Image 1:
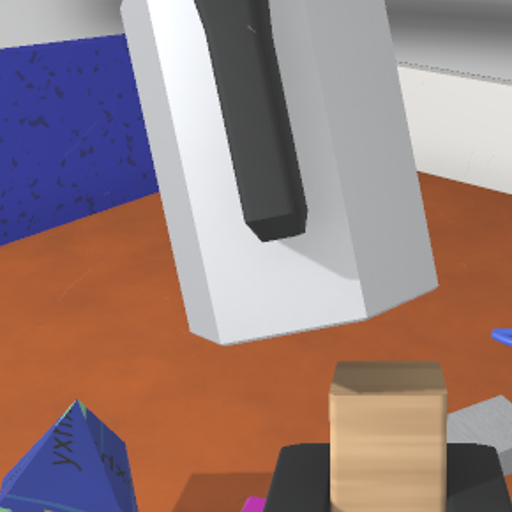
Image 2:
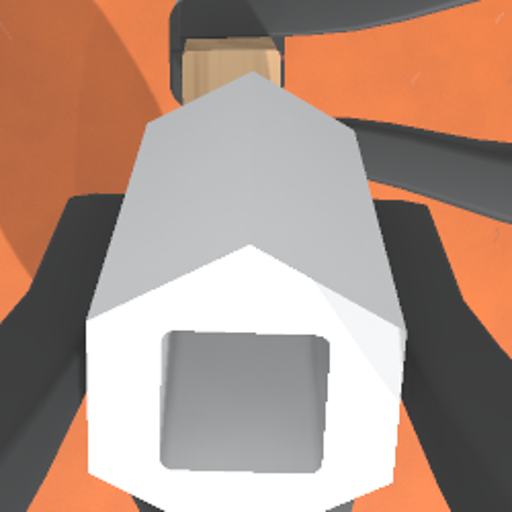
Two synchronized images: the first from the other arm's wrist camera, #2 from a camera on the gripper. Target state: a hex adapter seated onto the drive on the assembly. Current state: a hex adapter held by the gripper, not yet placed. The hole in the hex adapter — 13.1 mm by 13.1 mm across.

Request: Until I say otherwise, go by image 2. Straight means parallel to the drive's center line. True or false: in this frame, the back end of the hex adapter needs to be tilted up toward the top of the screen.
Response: True

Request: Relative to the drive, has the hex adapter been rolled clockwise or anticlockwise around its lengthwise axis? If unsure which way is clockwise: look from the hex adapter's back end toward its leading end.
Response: Clockwise

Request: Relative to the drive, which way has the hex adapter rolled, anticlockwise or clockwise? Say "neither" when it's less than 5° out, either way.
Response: neither

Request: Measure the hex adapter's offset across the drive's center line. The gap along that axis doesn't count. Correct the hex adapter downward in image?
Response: No

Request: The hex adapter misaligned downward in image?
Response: Yes

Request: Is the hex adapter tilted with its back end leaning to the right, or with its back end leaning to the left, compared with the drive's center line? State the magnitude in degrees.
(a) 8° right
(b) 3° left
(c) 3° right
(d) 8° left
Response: b

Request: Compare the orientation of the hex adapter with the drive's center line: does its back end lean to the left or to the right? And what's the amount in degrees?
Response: 3° left
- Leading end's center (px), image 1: [313, 311]
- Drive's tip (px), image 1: [388, 376]
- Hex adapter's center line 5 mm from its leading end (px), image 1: [304, 267]
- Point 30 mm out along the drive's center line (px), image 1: [388, 111]
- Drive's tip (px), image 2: [231, 98]
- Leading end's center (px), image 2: [248, 179]
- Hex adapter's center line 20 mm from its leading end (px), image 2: [246, 278]
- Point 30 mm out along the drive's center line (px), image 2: [238, 163]
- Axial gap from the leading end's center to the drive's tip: 8.1 mm
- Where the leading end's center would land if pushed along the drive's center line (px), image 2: [246, 161]
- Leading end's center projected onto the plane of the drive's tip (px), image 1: [314, 381]

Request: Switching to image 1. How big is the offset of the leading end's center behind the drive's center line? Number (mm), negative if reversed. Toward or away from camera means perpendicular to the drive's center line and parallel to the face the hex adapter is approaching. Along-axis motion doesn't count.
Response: -1.3

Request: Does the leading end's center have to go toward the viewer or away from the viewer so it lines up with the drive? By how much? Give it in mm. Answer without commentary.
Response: 1.3 mm away
